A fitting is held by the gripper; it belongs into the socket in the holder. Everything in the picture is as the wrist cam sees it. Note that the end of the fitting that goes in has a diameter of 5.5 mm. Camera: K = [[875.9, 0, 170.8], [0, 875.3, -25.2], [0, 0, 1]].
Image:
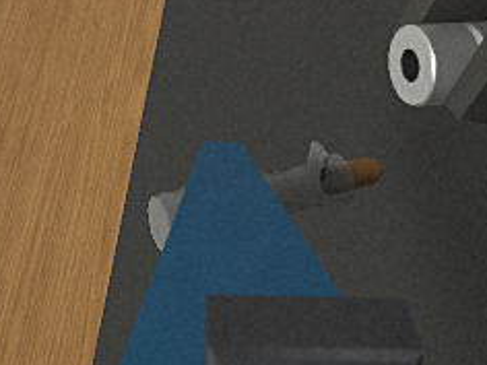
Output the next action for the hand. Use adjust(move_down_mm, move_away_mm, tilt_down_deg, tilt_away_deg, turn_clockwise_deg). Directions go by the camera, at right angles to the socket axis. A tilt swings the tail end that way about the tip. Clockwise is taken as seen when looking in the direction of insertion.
adjust(-19.3, -15.6, -7, 6, 0)

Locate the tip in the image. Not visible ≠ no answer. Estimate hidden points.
(378, 168)

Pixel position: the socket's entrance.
(409, 65)

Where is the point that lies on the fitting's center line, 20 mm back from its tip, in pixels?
(295, 189)

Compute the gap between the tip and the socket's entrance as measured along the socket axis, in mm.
0.4 mm

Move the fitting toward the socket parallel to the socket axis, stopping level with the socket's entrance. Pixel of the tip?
(379, 168)

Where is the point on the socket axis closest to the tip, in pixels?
(408, 65)
